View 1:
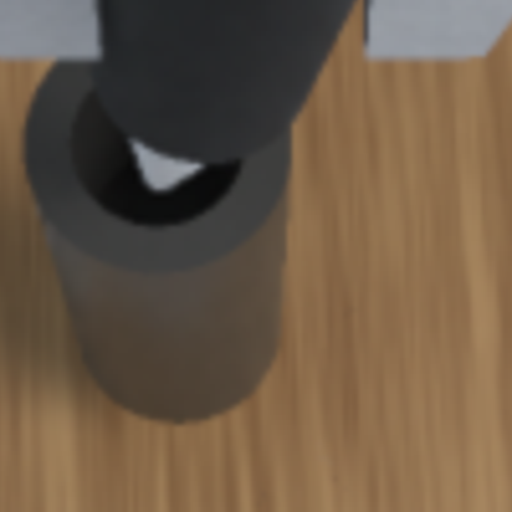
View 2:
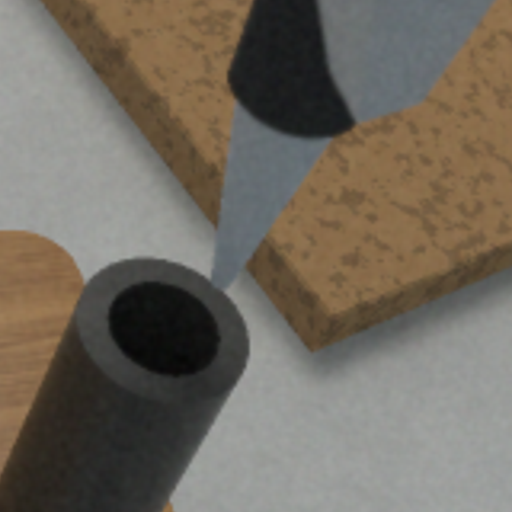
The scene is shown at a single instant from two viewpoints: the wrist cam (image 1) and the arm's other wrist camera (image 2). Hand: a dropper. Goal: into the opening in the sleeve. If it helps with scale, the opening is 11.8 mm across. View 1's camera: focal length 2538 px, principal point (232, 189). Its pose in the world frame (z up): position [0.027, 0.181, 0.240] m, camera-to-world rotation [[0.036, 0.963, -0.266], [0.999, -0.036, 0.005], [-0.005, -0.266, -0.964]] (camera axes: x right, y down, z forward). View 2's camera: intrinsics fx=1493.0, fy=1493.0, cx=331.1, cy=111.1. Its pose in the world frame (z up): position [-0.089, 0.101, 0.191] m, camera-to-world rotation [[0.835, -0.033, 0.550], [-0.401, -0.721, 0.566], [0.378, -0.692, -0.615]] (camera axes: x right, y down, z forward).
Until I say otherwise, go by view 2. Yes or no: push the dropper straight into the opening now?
No. Tilt the dropper's upper end 5° to the right and 5° nearer to the camera, pivoting on its tip. Move the dropper 2.8 mm to the left and 2.9 mm nearer to the camera. Then push it straight in.
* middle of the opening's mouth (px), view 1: (157, 142)
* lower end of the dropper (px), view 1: (160, 174)
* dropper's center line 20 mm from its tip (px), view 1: (194, 76)
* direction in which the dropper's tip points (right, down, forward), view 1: [-0.12, 0.27, 0.95]
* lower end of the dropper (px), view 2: (220, 282)
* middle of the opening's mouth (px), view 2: (164, 328)
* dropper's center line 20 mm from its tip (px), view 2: (281, 126)
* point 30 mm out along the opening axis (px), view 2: (270, 122)
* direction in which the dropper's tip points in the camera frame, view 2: [-0.32, 0.78, 0.54]
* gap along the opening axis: 6.4 mm
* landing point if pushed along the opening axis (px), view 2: (199, 321)
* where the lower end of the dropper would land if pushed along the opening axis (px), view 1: (163, 200)
